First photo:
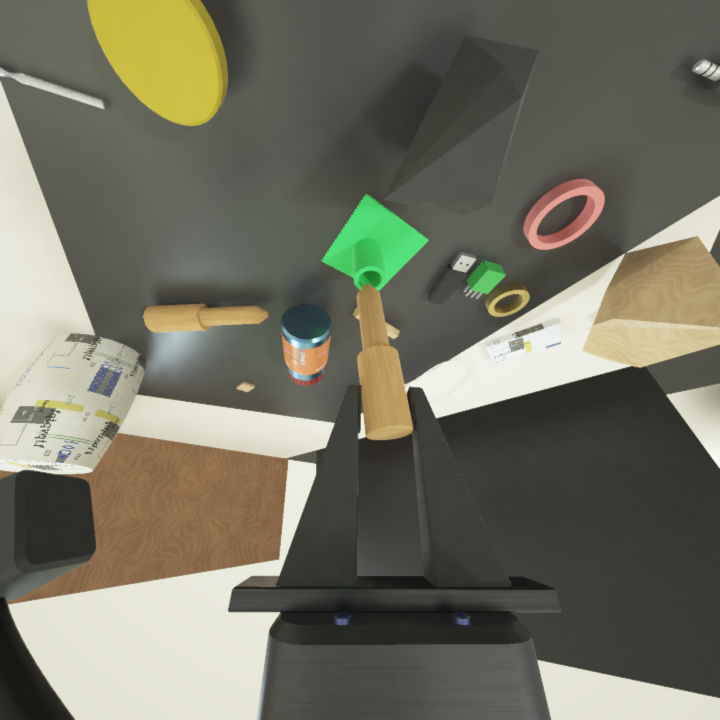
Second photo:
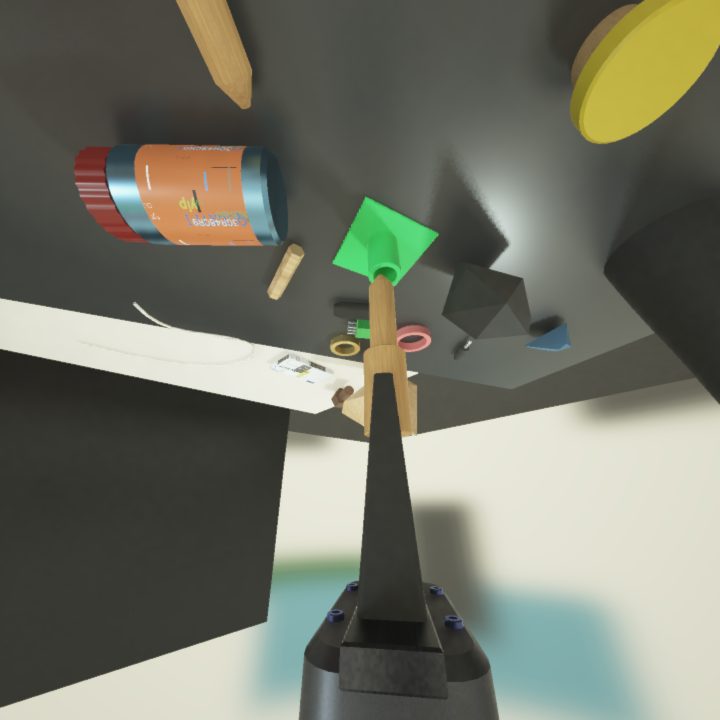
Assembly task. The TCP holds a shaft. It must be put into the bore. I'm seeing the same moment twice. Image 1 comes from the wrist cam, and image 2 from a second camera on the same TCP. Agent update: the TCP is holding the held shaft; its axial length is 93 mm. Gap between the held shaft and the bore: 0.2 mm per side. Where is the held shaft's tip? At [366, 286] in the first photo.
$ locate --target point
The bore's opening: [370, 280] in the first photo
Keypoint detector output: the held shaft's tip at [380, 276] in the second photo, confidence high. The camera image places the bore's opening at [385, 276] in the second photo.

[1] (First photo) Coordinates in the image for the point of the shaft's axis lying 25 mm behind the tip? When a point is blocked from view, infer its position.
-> [371, 316]

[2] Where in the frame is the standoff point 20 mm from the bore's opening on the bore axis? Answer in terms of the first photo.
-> [372, 303]

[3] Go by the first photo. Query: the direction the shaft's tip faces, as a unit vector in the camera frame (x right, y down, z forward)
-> [-0.10, -0.86, 0.51]

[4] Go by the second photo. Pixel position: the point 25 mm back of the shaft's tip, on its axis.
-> [382, 311]

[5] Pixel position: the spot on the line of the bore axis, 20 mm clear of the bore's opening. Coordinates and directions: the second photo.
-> [387, 301]

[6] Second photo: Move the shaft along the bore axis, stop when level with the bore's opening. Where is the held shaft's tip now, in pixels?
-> [380, 274]

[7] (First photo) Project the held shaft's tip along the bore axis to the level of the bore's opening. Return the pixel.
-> [366, 283]

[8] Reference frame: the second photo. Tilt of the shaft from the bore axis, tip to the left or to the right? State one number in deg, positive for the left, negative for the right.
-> -1

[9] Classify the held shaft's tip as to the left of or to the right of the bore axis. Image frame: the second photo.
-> left

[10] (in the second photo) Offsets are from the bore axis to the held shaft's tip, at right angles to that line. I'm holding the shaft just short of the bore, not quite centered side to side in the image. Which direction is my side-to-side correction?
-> Rightward.

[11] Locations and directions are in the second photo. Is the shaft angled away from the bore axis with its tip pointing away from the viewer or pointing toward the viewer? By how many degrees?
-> 3° toward

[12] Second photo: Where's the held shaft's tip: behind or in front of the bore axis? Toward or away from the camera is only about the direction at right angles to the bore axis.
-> in front
